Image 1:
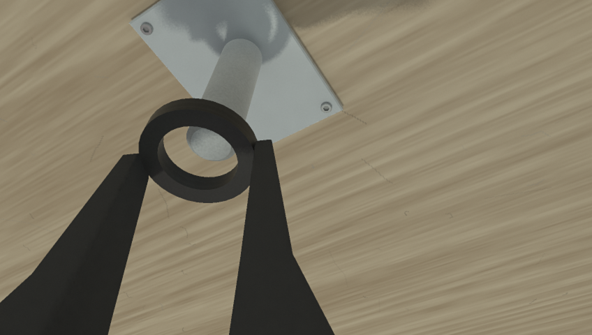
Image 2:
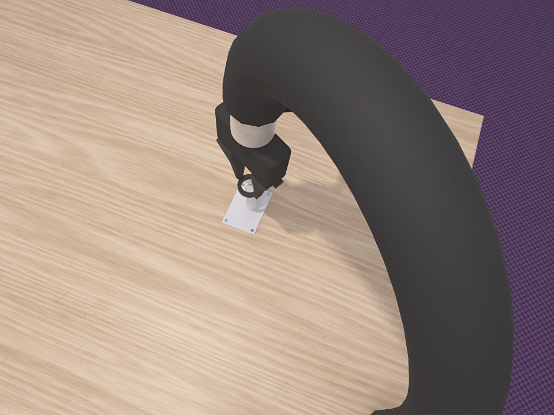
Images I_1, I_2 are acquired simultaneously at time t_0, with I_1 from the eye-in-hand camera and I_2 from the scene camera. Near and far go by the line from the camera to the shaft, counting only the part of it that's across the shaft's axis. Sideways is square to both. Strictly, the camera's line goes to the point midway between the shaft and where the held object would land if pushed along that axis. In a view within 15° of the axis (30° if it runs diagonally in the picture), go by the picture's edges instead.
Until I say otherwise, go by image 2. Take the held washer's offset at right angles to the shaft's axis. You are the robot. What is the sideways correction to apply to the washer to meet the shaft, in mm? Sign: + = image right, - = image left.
+2 mm

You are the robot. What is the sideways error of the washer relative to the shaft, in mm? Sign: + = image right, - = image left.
-2 mm

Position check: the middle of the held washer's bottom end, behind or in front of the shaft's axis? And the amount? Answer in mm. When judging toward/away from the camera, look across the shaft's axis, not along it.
Behind, 2 mm

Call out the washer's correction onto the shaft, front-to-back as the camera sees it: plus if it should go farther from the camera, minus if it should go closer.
-2 mm

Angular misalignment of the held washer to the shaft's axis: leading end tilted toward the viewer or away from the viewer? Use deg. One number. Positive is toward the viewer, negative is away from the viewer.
-0.2
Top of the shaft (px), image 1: (211, 144)
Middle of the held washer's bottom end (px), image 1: (202, 147)
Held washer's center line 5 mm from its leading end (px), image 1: (198, 156)
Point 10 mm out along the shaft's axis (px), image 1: (204, 164)
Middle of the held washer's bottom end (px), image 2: (249, 186)
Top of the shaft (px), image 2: (250, 188)
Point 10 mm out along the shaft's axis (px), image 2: (250, 185)
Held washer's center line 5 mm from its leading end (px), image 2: (249, 185)
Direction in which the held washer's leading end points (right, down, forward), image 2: [-0.05, 0.41, 0.91]
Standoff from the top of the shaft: 1 mm
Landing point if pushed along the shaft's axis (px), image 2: (249, 187)
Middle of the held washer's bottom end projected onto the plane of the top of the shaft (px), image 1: (203, 144)
